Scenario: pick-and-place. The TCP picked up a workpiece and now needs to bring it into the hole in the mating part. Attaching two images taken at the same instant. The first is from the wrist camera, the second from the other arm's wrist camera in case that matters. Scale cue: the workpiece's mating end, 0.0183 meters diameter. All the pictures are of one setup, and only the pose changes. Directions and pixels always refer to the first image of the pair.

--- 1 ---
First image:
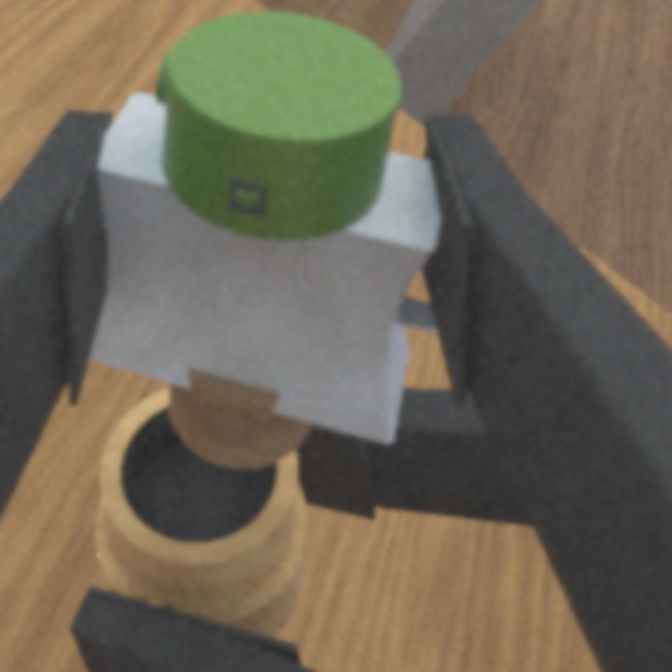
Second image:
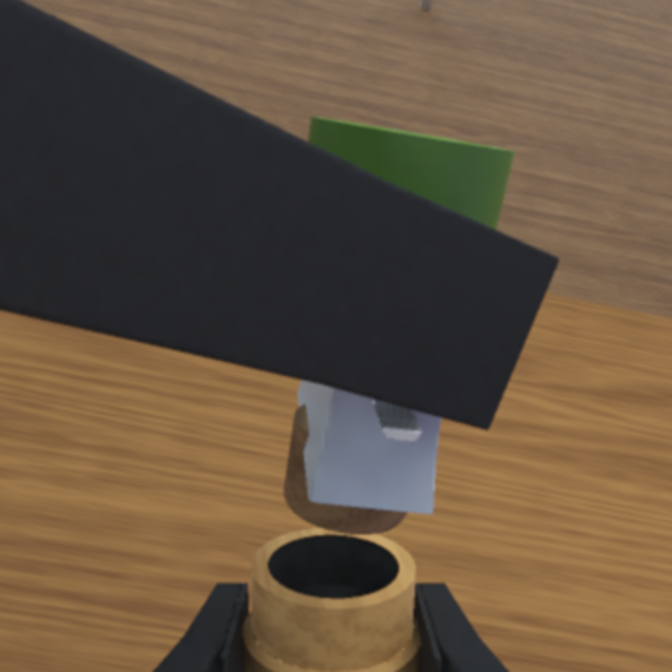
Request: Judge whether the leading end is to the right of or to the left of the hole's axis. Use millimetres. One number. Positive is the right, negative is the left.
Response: 5.5

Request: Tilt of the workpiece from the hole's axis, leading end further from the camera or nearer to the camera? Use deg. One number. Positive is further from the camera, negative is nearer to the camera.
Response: -6
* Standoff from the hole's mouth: 12.9 mm

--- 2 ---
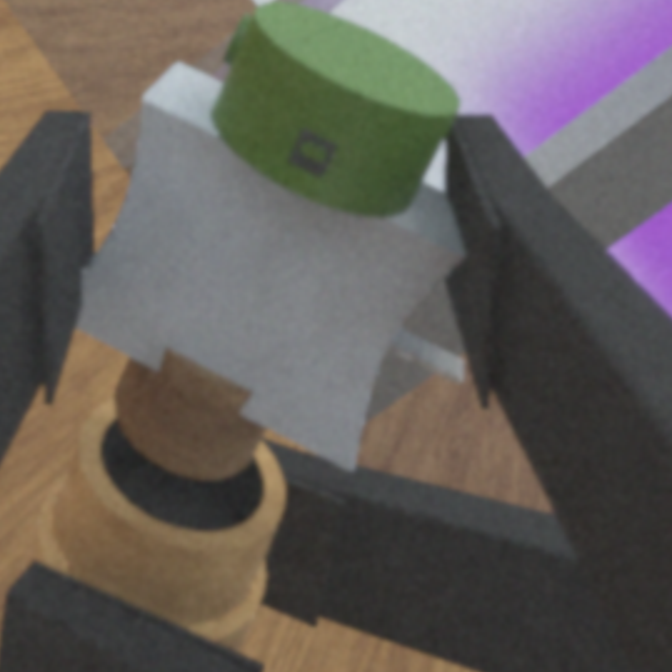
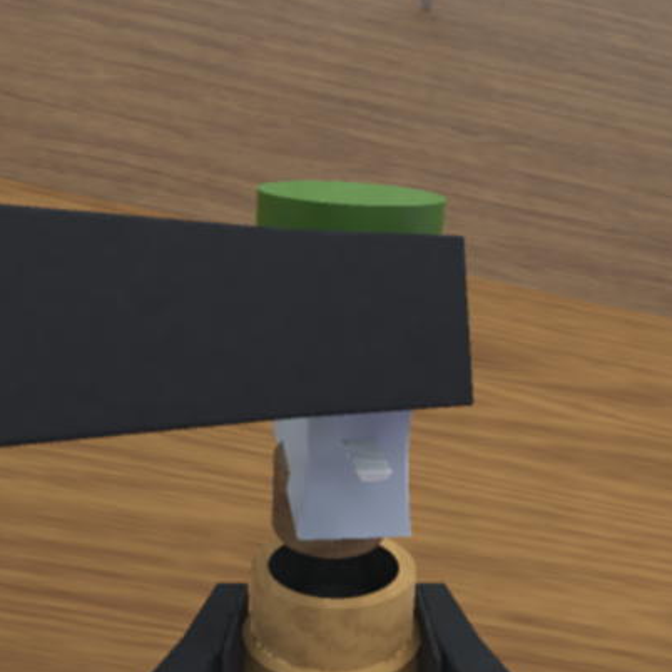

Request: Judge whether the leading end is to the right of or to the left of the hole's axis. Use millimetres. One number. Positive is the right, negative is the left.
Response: -1.7

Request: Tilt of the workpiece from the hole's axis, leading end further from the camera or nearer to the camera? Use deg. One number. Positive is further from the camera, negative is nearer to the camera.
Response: -1
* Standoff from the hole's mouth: 5.6 mm

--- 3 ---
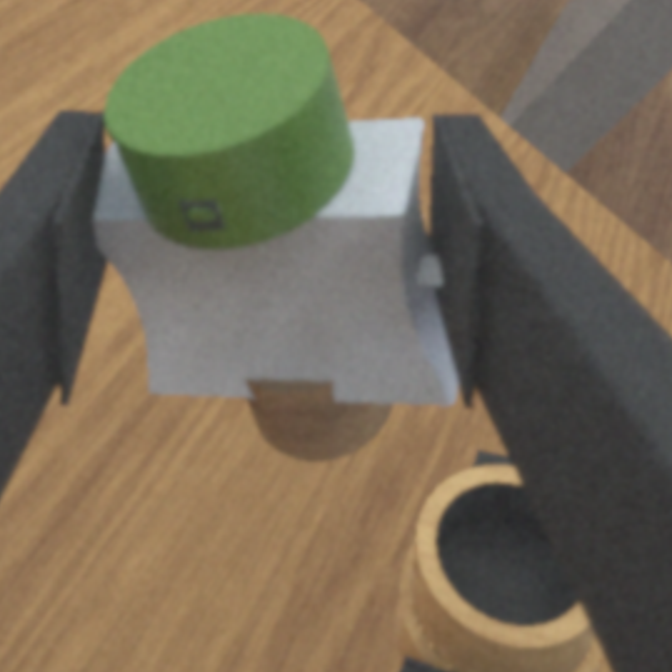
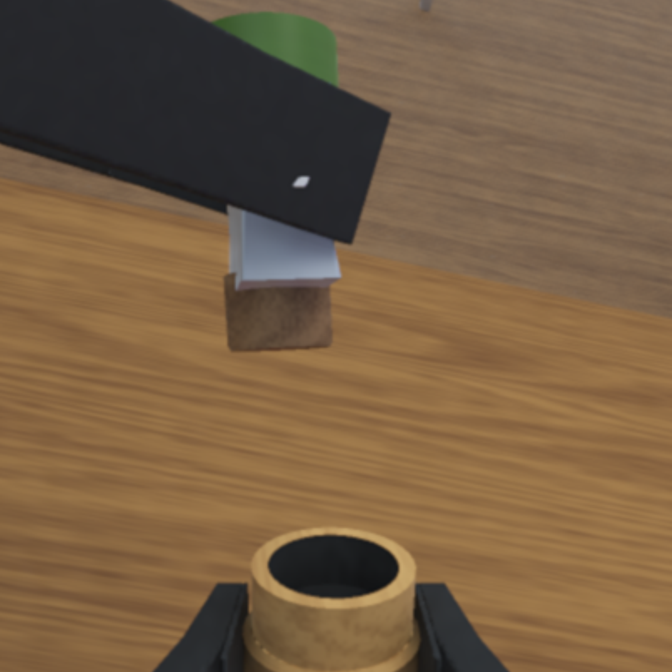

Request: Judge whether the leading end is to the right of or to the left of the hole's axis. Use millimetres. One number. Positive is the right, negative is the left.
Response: -26.1
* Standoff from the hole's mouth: 28.8 mm

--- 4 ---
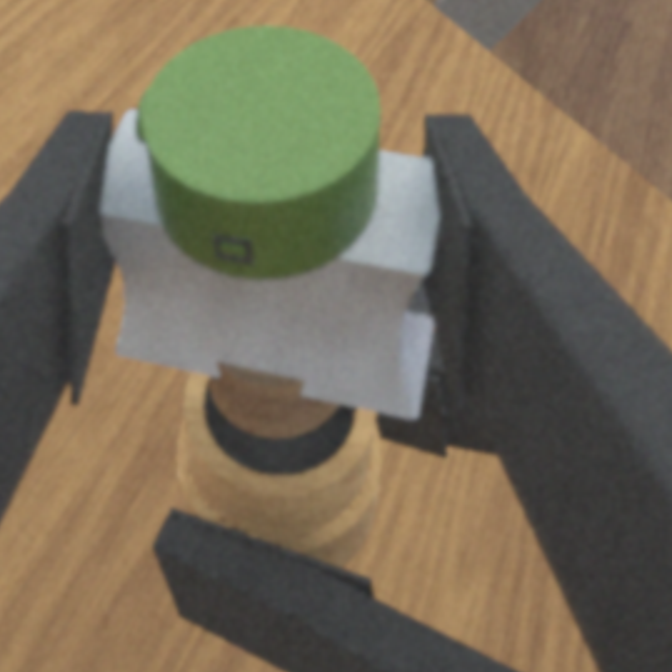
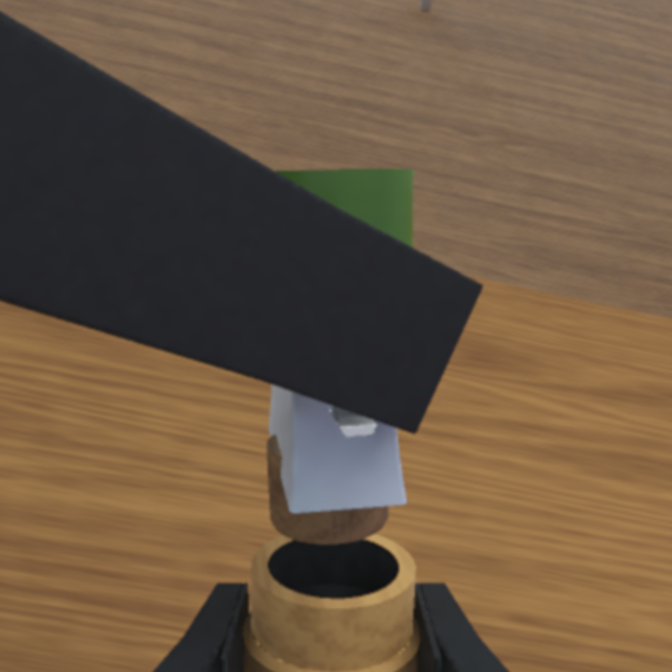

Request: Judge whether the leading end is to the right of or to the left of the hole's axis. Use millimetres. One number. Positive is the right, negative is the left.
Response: -0.2

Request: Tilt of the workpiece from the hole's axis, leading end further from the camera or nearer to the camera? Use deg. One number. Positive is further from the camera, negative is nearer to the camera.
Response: 2
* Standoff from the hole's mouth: 7.8 mm

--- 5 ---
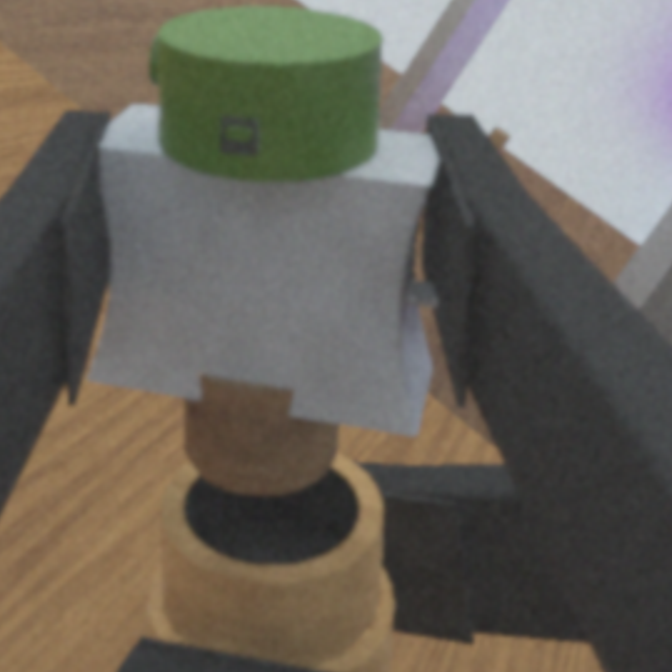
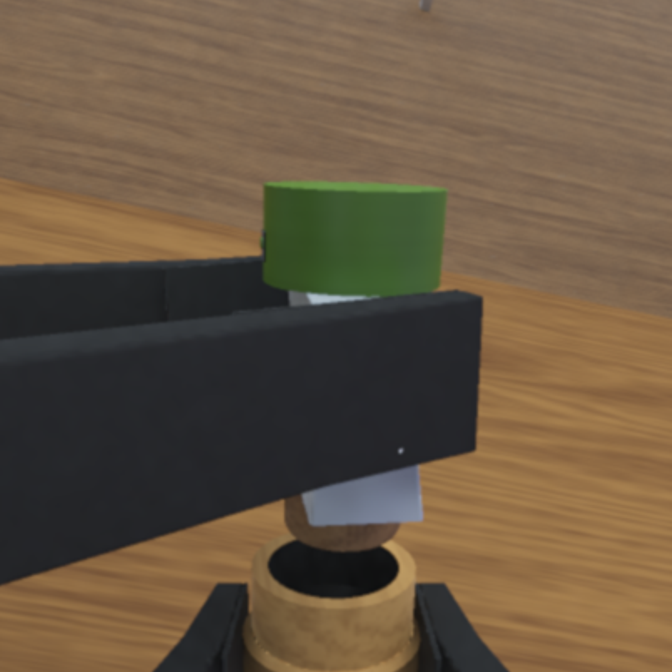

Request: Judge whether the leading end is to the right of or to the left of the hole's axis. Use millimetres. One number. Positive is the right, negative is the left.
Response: -1.3

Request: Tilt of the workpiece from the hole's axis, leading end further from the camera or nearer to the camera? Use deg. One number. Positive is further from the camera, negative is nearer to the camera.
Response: 0
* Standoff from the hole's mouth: 6.0 mm

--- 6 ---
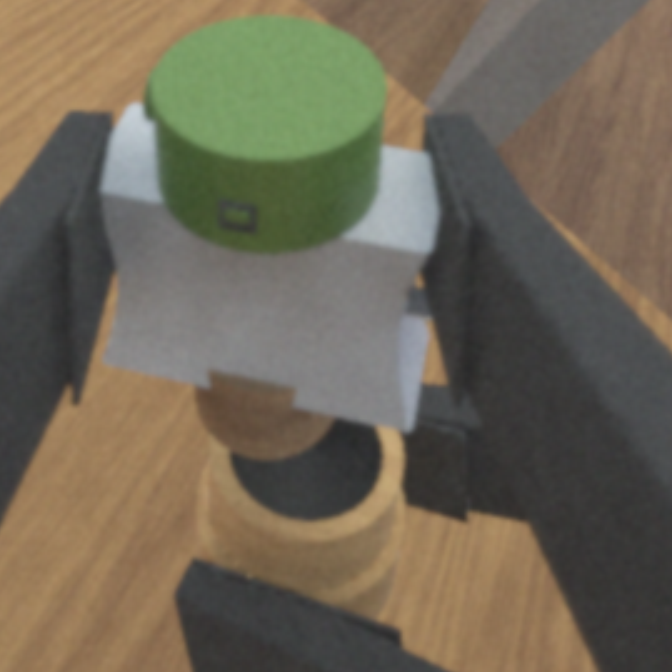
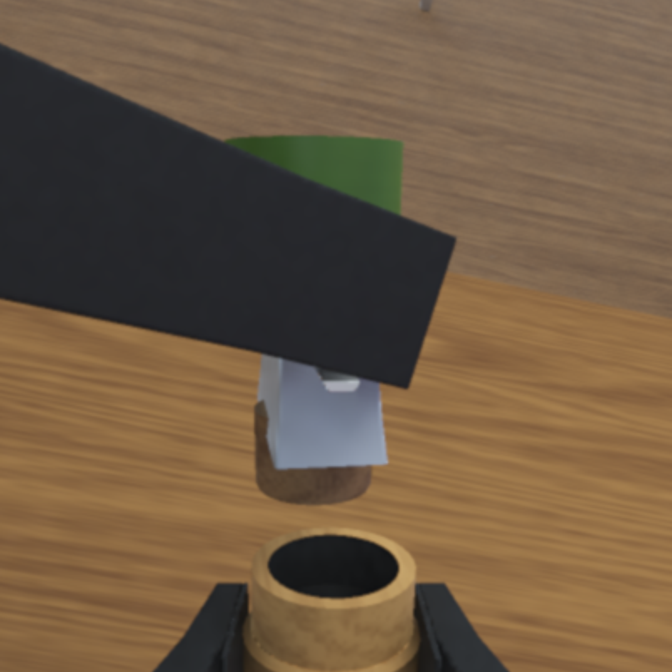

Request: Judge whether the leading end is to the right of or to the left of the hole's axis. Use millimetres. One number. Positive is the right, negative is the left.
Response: -5.6
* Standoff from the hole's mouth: 11.6 mm
